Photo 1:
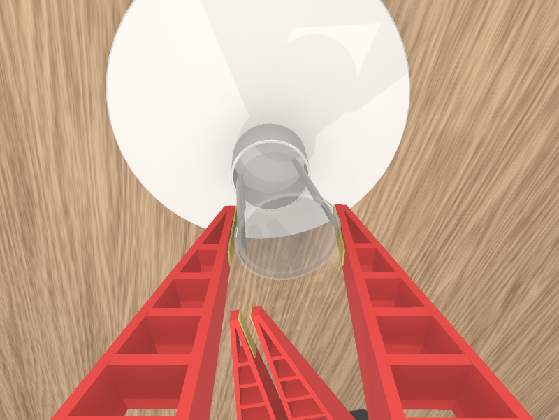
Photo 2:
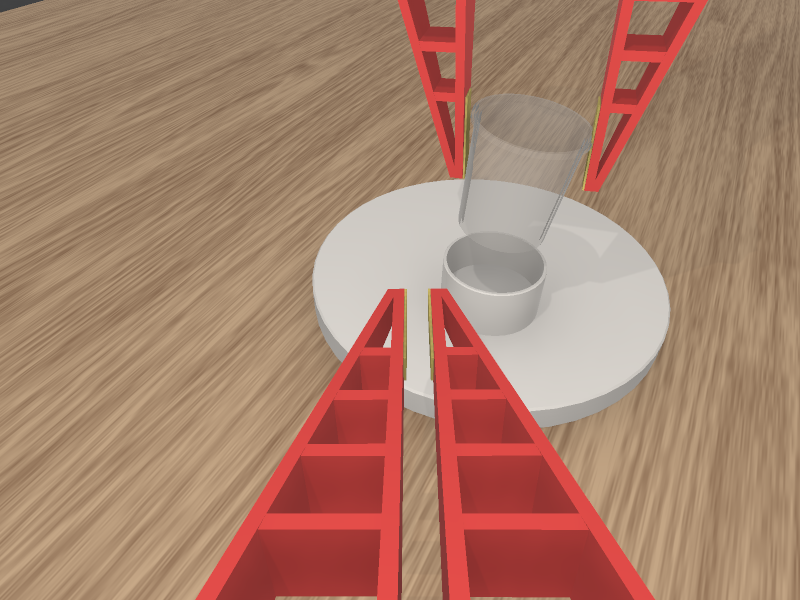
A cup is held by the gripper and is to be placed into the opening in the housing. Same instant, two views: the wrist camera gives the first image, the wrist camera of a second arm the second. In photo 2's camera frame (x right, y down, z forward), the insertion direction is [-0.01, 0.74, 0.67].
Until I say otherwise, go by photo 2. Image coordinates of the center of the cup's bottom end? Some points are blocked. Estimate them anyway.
(501, 224)

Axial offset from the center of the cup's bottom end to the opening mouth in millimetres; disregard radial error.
13.7 mm

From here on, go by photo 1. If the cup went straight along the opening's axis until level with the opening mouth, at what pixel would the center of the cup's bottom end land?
(270, 170)

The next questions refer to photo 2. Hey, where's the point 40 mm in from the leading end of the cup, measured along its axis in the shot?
(533, 122)

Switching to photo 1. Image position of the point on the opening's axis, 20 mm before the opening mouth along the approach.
(272, 199)

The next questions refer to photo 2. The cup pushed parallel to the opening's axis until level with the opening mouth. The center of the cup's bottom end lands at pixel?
(496, 254)

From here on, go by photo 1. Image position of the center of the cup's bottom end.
(271, 184)

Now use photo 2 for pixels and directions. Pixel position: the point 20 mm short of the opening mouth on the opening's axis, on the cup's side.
(502, 216)

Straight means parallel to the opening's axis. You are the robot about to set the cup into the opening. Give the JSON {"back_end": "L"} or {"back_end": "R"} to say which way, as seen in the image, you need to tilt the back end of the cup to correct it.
{"back_end": "L"}

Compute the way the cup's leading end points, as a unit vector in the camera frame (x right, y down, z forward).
[-0.12, 0.71, 0.69]

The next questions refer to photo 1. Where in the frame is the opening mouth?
(270, 177)

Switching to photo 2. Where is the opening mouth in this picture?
(495, 260)

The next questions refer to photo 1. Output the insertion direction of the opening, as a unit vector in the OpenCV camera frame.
[-0.04, -0.56, 0.83]

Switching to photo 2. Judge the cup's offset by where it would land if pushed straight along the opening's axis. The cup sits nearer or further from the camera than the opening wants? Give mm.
Further, 3.9 mm.
